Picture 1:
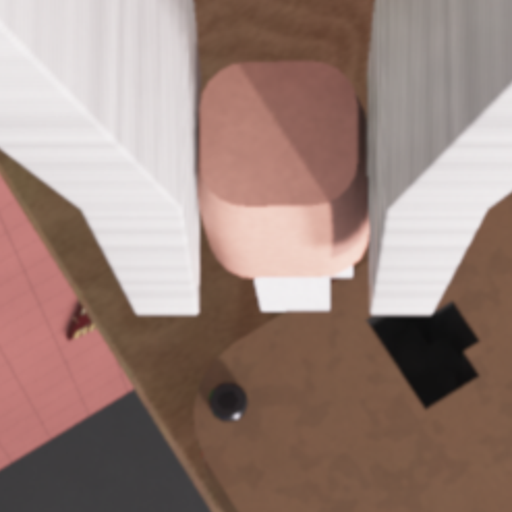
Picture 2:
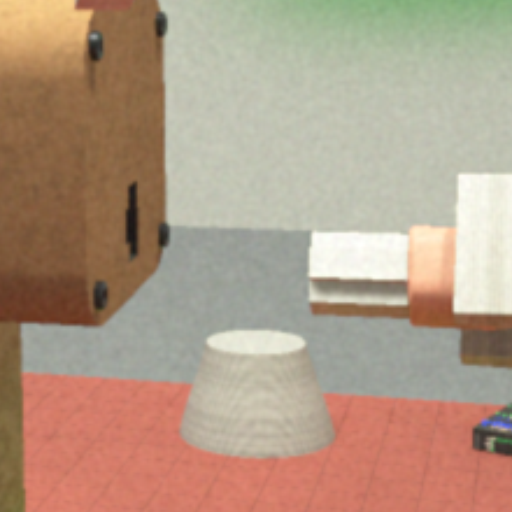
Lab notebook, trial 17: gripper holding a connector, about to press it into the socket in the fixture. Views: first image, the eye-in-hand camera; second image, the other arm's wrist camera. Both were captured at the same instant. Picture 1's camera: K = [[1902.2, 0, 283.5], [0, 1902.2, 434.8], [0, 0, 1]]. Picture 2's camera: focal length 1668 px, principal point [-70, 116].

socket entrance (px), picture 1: [422, 347]
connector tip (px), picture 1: [295, 253]
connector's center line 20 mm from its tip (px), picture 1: [286, 187]
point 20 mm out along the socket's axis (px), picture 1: [432, 297]
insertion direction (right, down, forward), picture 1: [0.02, 0.21, 0.98]
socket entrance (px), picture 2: [133, 221]
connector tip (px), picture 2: [311, 273]
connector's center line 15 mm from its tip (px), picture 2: [409, 276]
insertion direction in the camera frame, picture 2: [-0.95, -0.01, 0.33]
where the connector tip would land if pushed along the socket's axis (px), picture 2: [147, 266]
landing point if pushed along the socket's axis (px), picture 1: [299, 326]
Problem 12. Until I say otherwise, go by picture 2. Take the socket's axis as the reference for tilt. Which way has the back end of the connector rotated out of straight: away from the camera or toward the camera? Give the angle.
Away from the camera, 2°
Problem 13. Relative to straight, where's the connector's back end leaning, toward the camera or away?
It's leaning away from the camera.
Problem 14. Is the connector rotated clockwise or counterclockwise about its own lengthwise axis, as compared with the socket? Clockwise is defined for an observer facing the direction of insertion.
clockwise
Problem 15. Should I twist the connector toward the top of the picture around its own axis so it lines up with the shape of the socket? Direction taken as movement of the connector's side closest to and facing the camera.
no
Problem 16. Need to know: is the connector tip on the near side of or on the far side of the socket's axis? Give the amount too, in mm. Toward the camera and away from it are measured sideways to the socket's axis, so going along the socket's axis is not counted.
far side, 11.8 mm
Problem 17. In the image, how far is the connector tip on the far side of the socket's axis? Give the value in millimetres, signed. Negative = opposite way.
11.8
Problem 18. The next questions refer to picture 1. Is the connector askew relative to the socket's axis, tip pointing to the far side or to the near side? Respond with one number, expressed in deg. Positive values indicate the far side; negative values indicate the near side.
1
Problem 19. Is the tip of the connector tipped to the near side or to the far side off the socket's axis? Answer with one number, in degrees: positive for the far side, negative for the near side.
1
